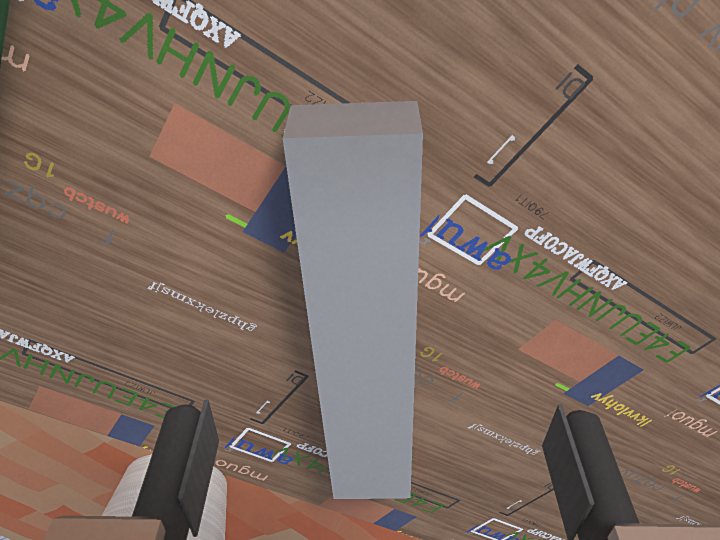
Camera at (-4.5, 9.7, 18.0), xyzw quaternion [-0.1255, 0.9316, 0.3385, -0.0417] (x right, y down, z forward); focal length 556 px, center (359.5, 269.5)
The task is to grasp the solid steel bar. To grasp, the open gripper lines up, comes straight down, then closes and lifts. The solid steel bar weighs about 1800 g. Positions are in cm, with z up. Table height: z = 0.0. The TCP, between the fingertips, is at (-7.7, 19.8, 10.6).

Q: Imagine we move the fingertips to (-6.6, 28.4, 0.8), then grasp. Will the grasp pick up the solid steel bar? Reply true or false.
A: false

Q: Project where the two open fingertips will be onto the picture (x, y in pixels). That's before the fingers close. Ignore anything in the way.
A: (216, 339) and (382, 342)

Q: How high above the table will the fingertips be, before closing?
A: 0.8 cm

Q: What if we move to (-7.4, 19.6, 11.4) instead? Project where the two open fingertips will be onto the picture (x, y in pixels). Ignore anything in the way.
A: (194, 439) and (550, 444)

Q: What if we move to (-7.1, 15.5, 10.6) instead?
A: (209, 271) and (640, 278)

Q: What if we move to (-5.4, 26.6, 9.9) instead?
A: (121, 516) and (369, 520)

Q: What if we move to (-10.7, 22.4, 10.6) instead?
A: (322, 496) and (608, 500)

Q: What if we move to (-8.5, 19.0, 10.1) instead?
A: (261, 383) and (593, 388)

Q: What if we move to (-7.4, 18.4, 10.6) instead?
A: (206, 379) and (568, 384)
